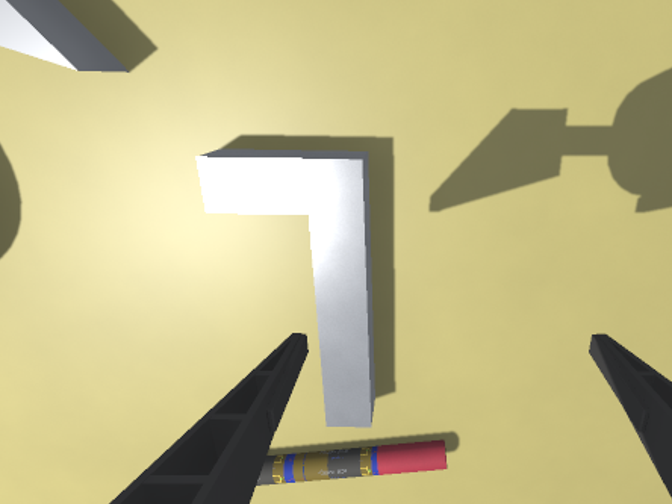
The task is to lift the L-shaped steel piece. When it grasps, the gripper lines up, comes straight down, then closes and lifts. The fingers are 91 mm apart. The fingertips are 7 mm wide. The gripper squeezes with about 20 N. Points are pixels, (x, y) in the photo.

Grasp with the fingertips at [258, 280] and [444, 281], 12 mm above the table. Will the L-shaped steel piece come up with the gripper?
Yes.
